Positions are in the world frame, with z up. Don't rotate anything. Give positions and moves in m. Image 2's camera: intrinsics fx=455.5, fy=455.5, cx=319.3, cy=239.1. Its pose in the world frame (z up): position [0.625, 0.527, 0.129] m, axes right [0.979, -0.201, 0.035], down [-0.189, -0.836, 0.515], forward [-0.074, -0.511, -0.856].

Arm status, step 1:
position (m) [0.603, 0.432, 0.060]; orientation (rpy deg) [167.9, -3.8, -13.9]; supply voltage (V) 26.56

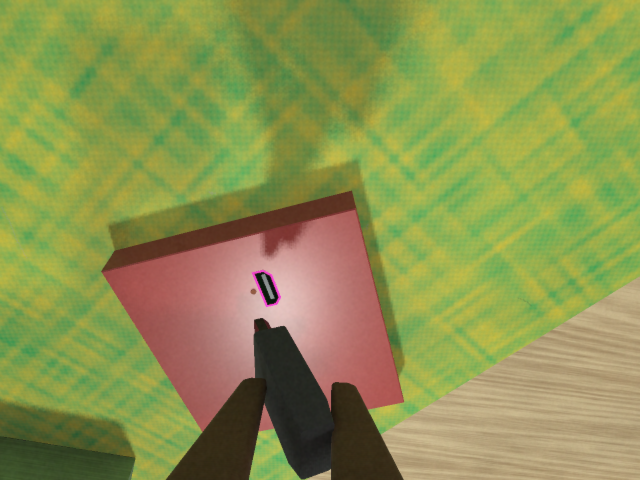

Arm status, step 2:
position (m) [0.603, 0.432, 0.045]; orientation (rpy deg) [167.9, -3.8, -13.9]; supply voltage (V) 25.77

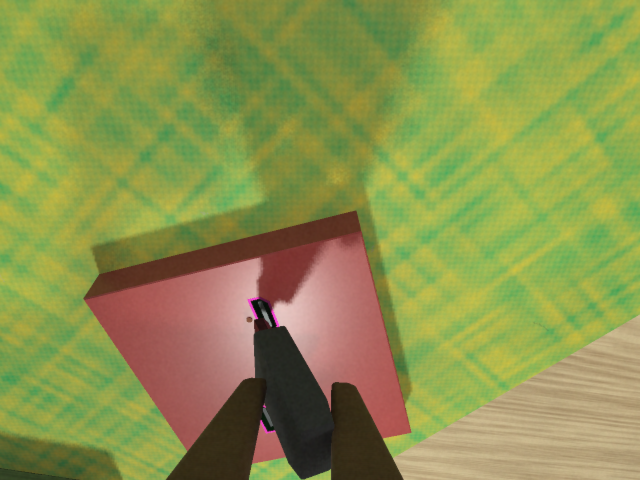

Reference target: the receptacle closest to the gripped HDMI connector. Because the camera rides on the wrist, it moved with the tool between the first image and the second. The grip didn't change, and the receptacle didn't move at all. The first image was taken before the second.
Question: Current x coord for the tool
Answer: 0.603
